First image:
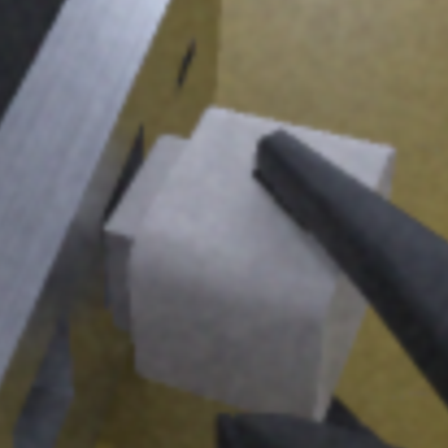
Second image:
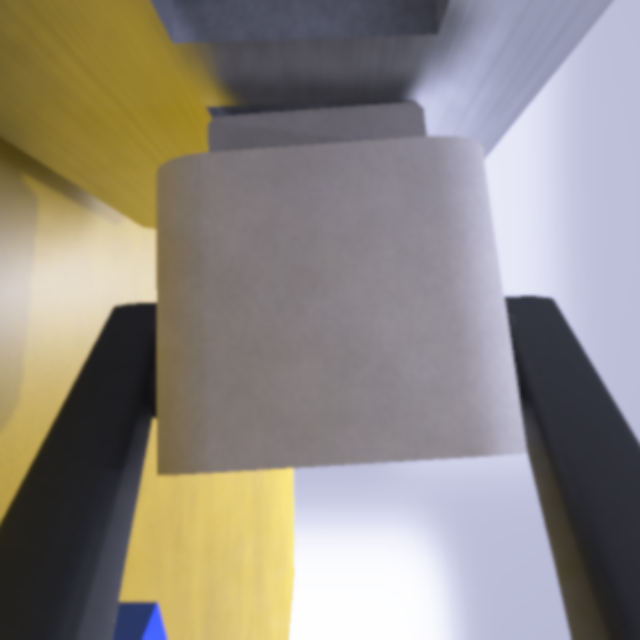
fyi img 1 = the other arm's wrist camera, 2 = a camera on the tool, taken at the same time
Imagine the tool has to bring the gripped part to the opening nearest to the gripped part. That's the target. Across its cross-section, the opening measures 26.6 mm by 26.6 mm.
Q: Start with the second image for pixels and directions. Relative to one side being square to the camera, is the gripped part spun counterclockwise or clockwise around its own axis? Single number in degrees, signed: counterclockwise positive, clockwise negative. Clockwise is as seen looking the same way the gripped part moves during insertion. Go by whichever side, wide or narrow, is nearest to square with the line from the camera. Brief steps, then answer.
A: Across its leading end, its midline runs from [227, 154] to [407, 141]
Square to the camera, that would run from [227, 154] to [407, 141]
So it's rolled about 0°
Answer: 0
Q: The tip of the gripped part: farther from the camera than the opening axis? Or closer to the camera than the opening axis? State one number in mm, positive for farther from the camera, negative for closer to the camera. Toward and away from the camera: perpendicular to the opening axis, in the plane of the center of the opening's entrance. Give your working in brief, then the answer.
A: The second image: leading end at [317, 148], opening at [312, 133]
The first image: leading end at [135, 230], opening at [124, 216]
Let g be the gap along the axis, d the offset away from the second image's camera, and s the offset to the right in the second image
s ≈ 0.6 mm
In the second image it looks 2.1 mm out along the axis: 0.96 g + 0.29 d = 2.1
In the first image it looks 2.1 mm across the axis (down is positive): -0.73 d - 0.69 s = 2.1
Solving: g = 3.2 mm, d = -3.4 mm
Answer: -3.4
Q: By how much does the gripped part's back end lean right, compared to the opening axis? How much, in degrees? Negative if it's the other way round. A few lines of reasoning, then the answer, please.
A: Leading end at [317, 148]
30 mm back along its center line: [332, 367]
If it were straight, that would be at [321, 368]
The difference has a component of 10.8 px right
At about 7.77 px/mm, that's 10.8 / 7.77 = 1.4 mm
Its back end leans asin(1.4 / 30) = 3° that way, so its leading end points left
Answer: 3
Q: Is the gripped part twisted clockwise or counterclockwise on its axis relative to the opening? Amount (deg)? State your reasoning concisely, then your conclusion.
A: Across its leading end, its midline runs from [227, 154] to [407, 141]
Matched to the opening, that would run from [227, 154] to [407, 141]
So it's rolled about 0°
Answer: 0°
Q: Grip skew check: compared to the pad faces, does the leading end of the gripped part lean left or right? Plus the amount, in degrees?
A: 3° left
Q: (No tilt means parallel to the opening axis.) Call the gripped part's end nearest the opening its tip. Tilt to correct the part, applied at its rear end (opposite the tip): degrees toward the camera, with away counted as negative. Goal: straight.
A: -7°
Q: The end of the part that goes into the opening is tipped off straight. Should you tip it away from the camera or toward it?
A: toward
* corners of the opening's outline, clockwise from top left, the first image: [143, 118], [143, 216], [105, 313], [102, 217]
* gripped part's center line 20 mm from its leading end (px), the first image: [238, 258]
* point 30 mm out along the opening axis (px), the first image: [282, 248]
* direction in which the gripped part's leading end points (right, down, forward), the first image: [-0.89, -0.25, 0.37]
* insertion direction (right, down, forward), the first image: [-0.95, -0.20, 0.26]
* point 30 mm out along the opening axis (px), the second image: [316, 344]
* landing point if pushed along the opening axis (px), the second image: [316, 126]
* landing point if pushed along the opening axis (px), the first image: [119, 227]
